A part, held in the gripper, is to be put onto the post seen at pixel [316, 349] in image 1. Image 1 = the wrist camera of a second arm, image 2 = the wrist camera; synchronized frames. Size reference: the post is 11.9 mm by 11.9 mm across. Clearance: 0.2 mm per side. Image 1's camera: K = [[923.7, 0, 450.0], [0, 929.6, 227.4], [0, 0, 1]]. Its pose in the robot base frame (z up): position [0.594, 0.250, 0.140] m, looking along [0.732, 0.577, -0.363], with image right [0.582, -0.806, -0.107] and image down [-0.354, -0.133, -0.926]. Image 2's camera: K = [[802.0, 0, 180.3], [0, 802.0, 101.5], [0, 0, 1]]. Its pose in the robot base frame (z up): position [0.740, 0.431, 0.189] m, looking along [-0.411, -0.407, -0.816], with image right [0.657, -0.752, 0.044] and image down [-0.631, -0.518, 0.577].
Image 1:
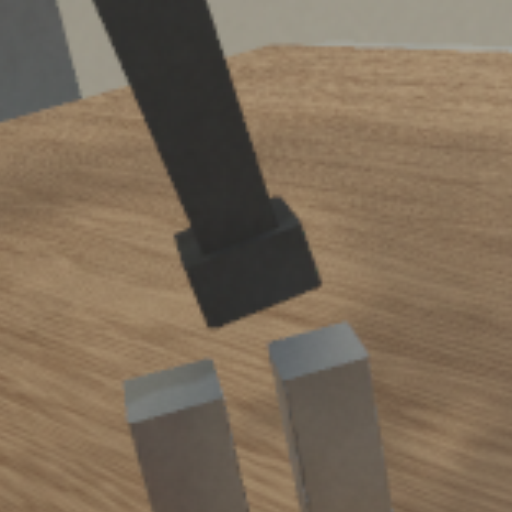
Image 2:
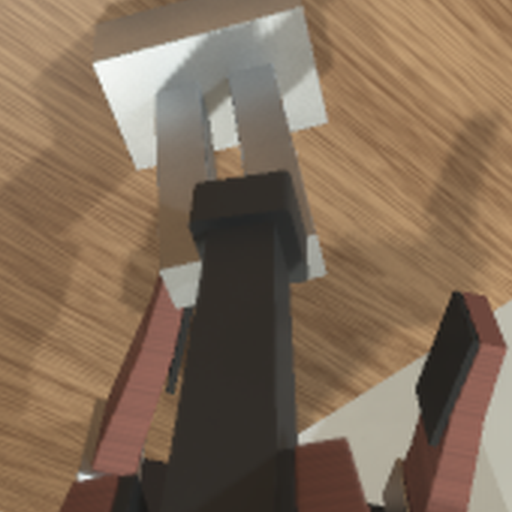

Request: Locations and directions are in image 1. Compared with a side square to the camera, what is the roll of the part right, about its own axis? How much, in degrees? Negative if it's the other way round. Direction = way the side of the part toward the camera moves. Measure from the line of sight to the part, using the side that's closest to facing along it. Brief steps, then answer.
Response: Across its leading end, its midline runs from [202, 311] to [311, 268]
Square to the camera, that would run from [202, 310] to [311, 268]
So it's rolled about 2° right
Final answer: 2
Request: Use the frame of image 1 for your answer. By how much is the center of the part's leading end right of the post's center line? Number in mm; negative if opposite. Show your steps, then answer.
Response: Leading end at [257, 289], post at [316, 349]
Gap along the axis ≈ 2.9 mm
Pushed straight on, it lands at [261, 306]
Its miss has a component of 46.0 px left
Scale that way ≈ 7.03 px/mm
Offset = 46.0 / 7.03 = 6.5 mm
Final answer: -6.5
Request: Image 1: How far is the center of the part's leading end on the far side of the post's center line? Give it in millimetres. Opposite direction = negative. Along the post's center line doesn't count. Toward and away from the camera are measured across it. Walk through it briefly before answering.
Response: Image 1: leading end at [257, 289], post at [316, 349]
Image 2: leading end at [251, 211], post at [292, 261]
Let g be the gap along the axis, d the offset away from image 1's camera, and s the offset to the right in image 1
s ≈ -6.5 mm
In image 1 it looks 10.6 mm out along the axis: 0.89 g + 0.46 d + 0.01 s = 10.6
In image 2 it looks -10.0 mm out along the axis: 0.74 g - 0.67 d + 0.05 s = -10.0
Solving: g = 2.9 mm, d = 17.6 mm
Final answer: 17.6
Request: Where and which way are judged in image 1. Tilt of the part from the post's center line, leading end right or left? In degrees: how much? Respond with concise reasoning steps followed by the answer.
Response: Leading end at [257, 289]
30 mm back along its center line: [186, 101]
If it were straight, that would be at [218, 94]
The difference has a component of 32.8 px left
At about 7.35 px/mm, that's 32.8 / 7.35 = 4.5 mm
Its tail end leans asin(4.5 / 30) = 9° that way, so its leading end points right
Final answer: Right, 9°
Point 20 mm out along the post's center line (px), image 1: [291, 212]
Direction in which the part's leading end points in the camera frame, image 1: [0.25, 0.89, 0.37]
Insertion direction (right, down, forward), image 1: [0.11, 0.93, 0.36]
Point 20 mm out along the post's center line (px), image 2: [310, 346]
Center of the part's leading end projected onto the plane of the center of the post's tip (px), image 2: [249, 200]
